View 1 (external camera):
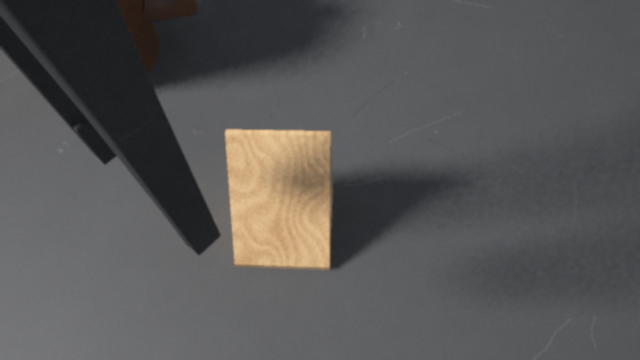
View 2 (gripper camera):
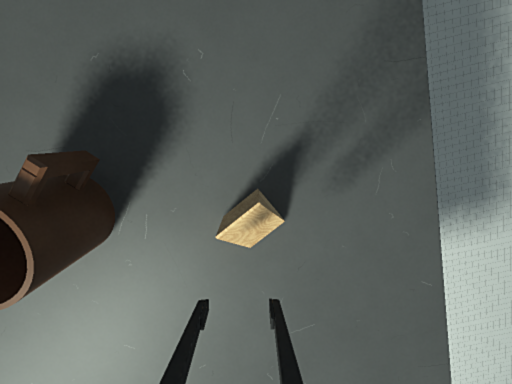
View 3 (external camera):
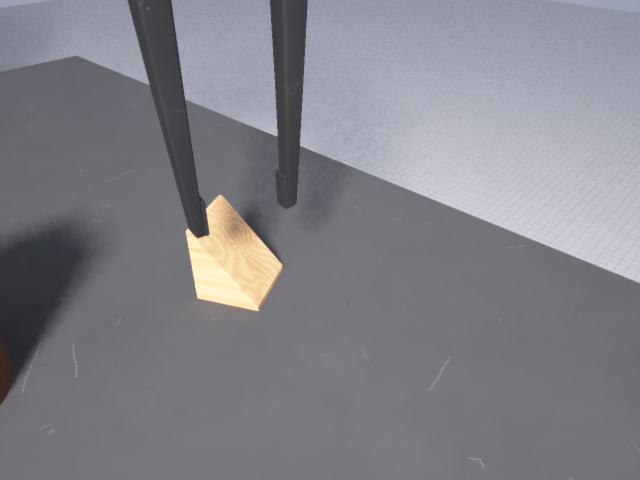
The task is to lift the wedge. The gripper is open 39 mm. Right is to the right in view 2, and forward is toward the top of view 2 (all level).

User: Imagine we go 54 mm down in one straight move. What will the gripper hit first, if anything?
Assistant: Nothing
